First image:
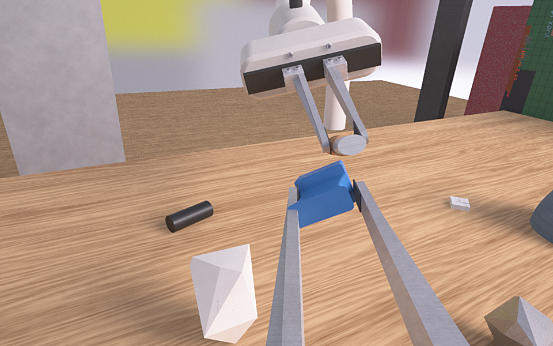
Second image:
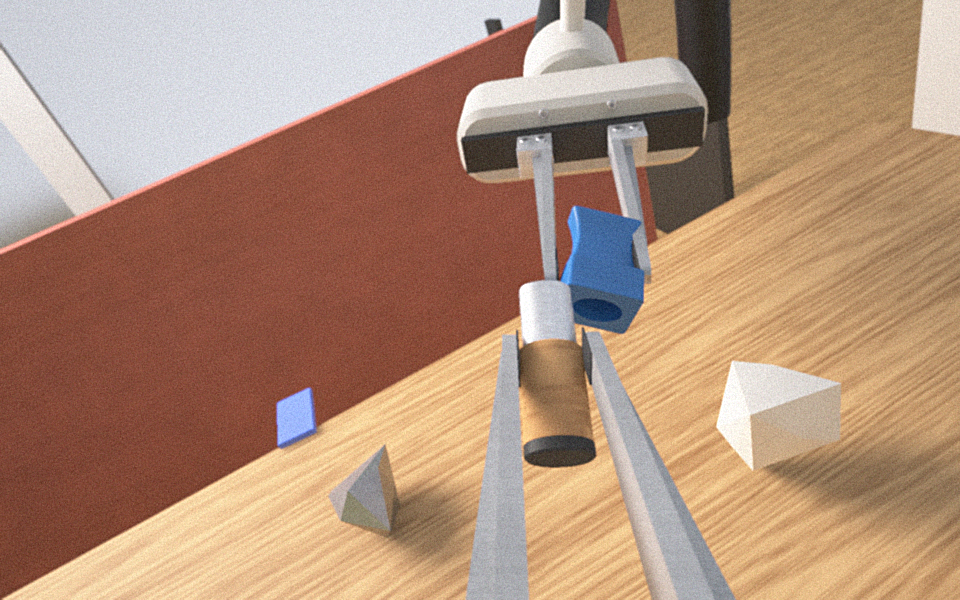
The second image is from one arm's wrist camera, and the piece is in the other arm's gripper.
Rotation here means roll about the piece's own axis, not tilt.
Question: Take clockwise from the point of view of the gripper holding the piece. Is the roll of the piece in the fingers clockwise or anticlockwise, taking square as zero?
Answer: anticlockwise

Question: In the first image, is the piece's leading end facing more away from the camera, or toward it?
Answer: away

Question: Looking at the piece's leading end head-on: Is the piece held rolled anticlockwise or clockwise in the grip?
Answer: clockwise

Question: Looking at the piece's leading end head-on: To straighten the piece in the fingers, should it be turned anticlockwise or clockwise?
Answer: anticlockwise

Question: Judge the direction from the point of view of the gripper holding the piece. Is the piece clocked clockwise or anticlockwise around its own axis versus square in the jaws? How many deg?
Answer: anticlockwise, 18 degrees
